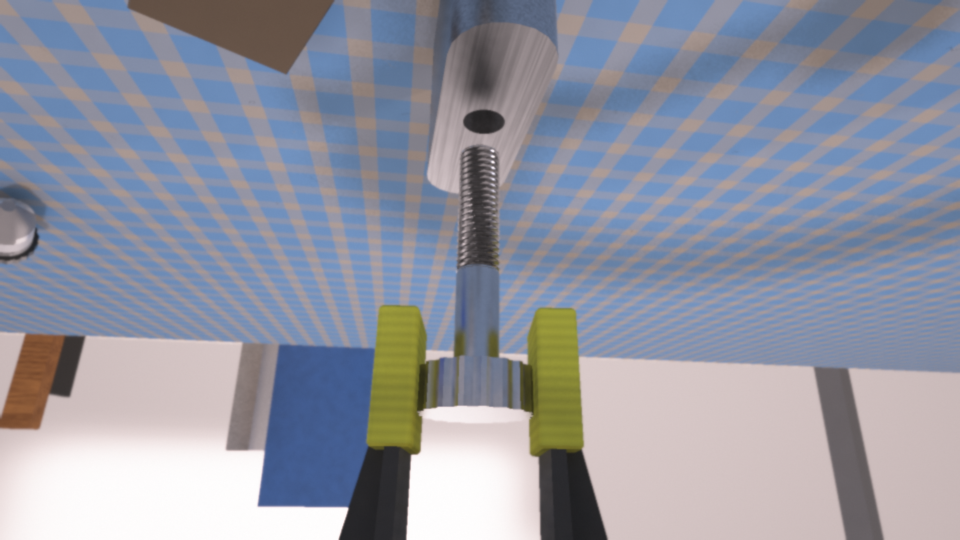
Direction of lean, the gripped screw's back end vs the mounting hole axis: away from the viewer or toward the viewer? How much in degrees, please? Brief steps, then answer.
If it were straight, the gripped screw would be seen about 59° from end-on
It's seen about 55° from end-on
Its back end leans 59 - 55 = 4° toward the viewer, so its leading end points away from the viewer
Answer: toward, 4°
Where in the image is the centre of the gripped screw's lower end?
[479, 155]
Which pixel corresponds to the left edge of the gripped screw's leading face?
[460, 155]
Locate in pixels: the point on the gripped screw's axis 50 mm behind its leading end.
[476, 353]
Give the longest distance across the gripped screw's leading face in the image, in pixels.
39 px
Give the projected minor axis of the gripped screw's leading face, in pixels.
23 px
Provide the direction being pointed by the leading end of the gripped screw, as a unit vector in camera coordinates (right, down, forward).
[0.01, -0.92, 0.39]
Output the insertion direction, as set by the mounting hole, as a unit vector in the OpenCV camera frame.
[0.01, -0.95, 0.33]
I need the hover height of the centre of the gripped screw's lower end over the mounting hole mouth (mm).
8.9 mm
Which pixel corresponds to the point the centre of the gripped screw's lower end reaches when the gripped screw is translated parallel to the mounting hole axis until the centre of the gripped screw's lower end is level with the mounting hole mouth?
[480, 124]
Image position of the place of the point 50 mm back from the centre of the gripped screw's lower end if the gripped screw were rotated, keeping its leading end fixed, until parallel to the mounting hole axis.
[476, 357]
